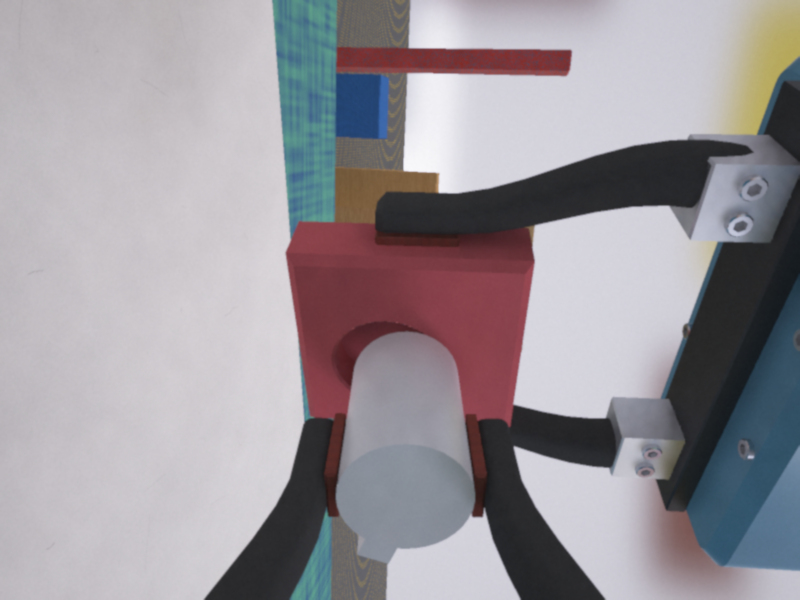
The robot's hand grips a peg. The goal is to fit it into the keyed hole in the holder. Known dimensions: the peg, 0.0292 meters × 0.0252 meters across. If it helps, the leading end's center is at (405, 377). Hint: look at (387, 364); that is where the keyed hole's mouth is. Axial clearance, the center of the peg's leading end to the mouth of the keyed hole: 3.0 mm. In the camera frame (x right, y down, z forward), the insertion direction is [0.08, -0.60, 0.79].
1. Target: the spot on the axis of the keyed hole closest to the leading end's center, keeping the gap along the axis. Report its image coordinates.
(386, 373)
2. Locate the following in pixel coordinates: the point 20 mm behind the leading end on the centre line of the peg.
(405, 429)
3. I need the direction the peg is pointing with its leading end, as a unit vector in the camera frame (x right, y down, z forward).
[0.01, -0.44, 0.90]
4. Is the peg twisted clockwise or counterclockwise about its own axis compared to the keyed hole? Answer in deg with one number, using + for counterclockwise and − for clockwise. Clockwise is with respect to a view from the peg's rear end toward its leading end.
-22.0
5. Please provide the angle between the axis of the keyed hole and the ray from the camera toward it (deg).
43.7
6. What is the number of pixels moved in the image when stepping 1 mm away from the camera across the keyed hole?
3.0
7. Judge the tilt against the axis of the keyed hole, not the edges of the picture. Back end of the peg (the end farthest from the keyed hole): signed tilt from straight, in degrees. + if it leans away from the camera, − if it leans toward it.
-11.6°
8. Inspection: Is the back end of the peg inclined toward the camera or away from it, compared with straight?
The back end is inclined 11.6° toward the camera.
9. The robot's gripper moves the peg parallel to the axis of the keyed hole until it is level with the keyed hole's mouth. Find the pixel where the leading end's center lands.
(406, 368)
